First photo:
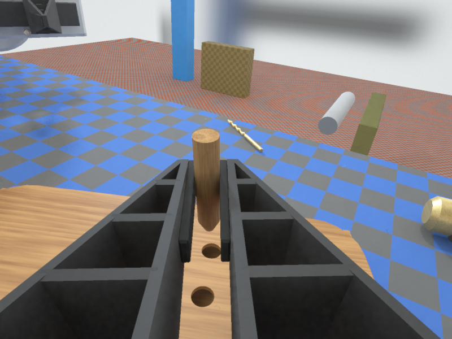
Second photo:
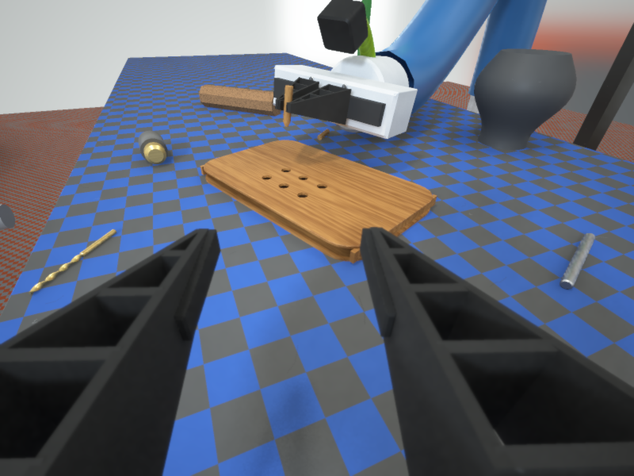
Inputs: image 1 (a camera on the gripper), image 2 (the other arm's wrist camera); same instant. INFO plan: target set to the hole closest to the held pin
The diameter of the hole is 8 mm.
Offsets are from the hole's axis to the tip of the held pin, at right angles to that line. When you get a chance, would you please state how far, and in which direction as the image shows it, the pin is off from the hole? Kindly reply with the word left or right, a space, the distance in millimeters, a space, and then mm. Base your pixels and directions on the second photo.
right 1.5 mm
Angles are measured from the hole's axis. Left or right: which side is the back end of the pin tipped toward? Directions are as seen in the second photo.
Right
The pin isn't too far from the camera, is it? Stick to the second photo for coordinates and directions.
Yes, it is.
